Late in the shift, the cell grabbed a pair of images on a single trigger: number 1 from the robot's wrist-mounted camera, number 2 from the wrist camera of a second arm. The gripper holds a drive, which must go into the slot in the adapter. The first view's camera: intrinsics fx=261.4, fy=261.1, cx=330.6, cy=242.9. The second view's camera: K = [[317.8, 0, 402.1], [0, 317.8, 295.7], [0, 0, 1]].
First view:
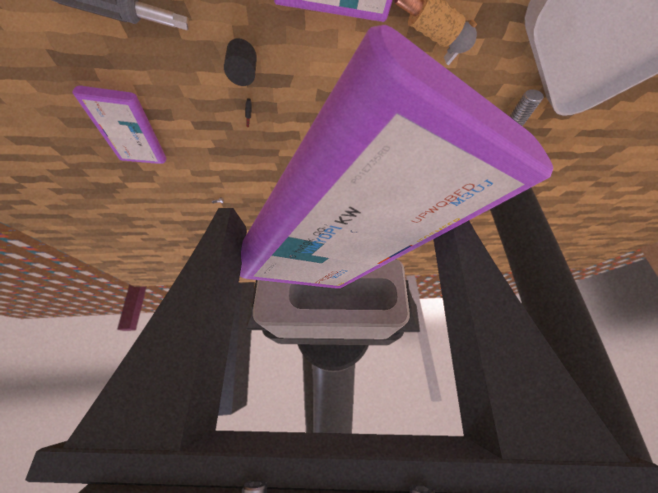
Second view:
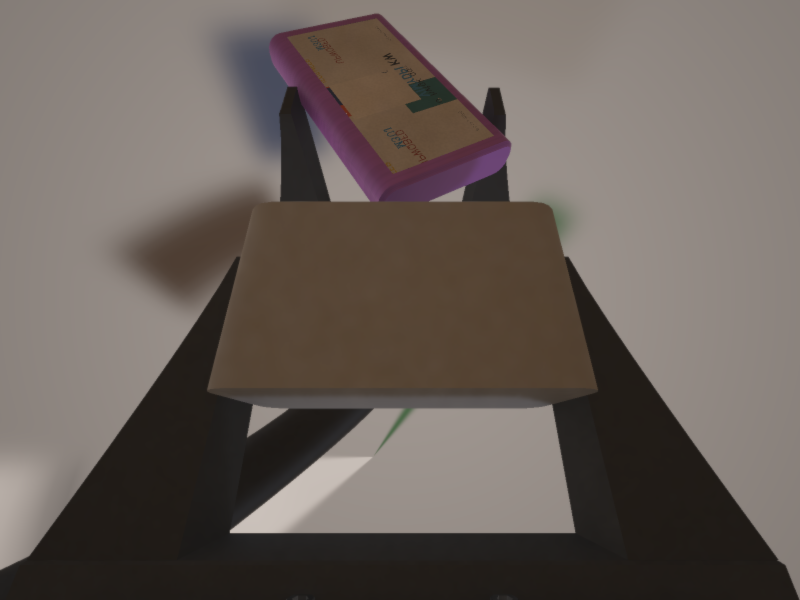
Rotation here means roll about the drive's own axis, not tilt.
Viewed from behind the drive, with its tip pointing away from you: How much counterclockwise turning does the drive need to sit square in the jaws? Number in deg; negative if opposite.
-6
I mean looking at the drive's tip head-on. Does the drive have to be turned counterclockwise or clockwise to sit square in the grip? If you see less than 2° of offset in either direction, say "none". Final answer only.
Counterclockwise
